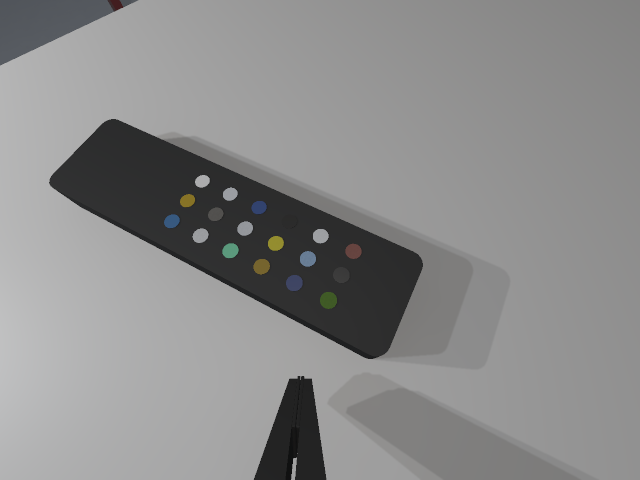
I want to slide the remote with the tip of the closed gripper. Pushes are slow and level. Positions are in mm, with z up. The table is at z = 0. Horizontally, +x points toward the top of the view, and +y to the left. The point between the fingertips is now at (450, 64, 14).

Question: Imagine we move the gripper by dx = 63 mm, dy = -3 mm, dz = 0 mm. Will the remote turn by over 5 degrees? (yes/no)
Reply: yes

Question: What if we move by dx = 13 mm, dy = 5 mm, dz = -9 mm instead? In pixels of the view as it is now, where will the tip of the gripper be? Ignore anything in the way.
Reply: (292, 356)

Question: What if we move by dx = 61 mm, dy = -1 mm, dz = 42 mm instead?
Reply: (298, 196)

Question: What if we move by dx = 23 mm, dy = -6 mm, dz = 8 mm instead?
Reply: (316, 325)

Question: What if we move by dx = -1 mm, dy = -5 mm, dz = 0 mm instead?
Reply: (314, 393)
